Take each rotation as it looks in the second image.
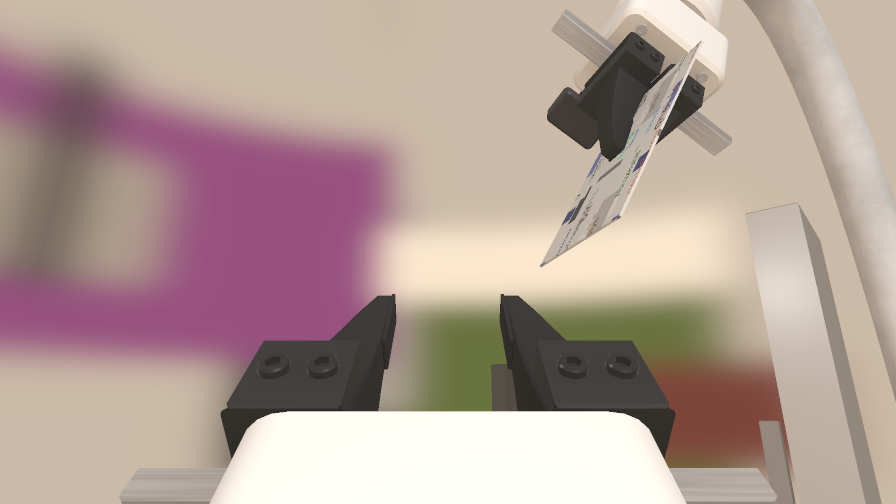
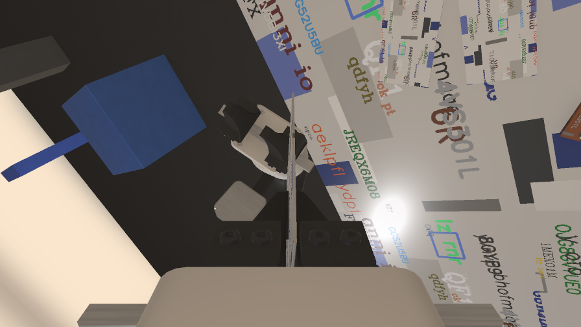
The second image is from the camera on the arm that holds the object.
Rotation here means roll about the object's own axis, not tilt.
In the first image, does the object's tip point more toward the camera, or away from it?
toward
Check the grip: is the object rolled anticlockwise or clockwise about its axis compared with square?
clockwise
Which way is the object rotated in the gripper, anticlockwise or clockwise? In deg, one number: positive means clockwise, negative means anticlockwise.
2.9
